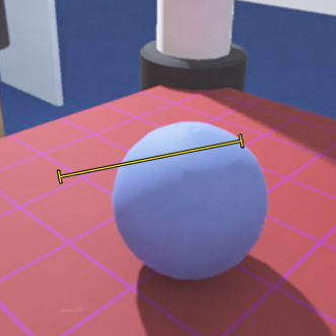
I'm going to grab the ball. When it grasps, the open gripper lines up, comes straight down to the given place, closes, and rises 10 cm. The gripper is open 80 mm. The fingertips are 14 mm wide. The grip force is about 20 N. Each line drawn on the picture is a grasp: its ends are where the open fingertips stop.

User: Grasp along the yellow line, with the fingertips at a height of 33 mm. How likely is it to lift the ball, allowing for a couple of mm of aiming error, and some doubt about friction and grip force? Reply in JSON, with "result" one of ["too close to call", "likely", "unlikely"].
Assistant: {"result": "unlikely"}
